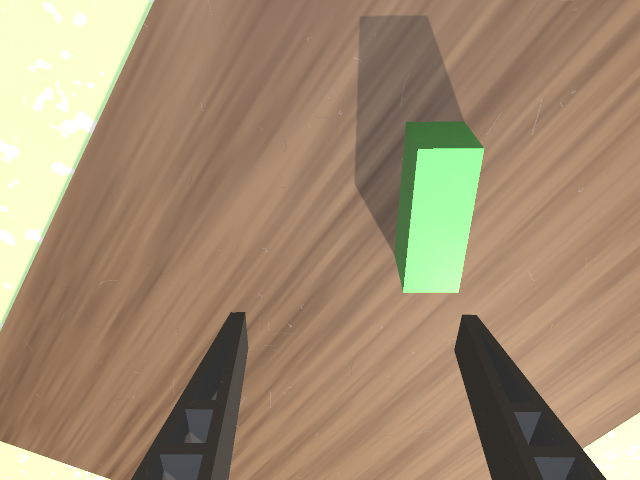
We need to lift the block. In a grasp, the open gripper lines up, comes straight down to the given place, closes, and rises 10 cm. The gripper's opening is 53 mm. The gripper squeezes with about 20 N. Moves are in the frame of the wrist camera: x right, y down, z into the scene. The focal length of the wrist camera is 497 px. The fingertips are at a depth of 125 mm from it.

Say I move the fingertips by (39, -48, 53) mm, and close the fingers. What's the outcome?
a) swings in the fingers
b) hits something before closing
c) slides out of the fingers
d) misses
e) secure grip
e
